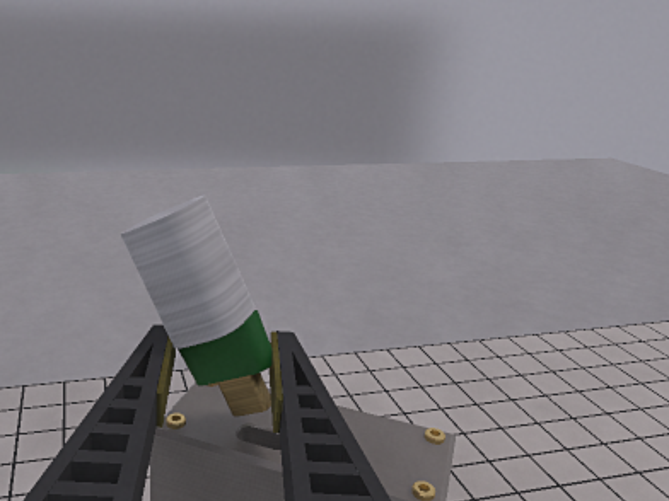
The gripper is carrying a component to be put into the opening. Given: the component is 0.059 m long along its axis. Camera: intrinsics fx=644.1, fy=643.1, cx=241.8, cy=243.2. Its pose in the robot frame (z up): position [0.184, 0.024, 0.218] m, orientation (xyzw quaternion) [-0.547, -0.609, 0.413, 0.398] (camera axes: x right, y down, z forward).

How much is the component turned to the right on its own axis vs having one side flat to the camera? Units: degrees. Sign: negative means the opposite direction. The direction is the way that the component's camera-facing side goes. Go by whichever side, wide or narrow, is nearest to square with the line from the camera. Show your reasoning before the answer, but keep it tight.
Across its lower end, its midline runs from [235, 412] to [271, 405]
Square to the camera, that would run from [234, 418] to [272, 399]
So it's rolled about 35° to the left
So: -35

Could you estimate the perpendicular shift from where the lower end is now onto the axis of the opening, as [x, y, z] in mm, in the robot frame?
[1.5, 2.9, 0.0]

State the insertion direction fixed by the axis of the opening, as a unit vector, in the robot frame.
[0.00, 0.00, -1.00]

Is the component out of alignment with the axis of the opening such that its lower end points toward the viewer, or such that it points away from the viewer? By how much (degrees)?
Toward, 9 degrees

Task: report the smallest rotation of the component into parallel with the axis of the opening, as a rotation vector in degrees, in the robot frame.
[-26, 7, 0]

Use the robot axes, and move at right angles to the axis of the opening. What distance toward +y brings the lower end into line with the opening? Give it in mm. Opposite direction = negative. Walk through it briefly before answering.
Move to the right ≈ 2.9 mm, along [-0.03, 1.00, 0.00]
Move away from the viewer ≈ -1.6 mm, along [-1.00, -0.03, 0.00]
y: 2.9 × 1.0 + -1.6 × -0.03 = 2.9 mm
So: 2.9

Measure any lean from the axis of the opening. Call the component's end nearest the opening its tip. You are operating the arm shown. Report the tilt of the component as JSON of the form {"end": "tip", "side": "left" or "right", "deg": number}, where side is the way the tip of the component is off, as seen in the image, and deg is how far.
{"end": "tip", "side": "right", "deg": 26}

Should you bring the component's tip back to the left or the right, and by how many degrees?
The left, 26°

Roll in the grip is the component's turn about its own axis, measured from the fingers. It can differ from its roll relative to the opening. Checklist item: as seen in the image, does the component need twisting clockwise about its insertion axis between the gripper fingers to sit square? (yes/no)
No

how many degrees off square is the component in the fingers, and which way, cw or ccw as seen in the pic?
26° cw

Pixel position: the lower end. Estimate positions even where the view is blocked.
[253, 409]

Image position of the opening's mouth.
[262, 436]

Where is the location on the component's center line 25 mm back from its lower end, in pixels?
[215, 328]

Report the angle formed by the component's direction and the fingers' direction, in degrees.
101 degrees

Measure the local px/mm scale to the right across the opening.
3.7

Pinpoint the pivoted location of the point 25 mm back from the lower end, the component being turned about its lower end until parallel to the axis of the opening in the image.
[256, 327]

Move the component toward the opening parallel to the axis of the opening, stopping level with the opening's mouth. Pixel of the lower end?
[252, 431]

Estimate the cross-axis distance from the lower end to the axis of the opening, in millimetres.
3.3 mm
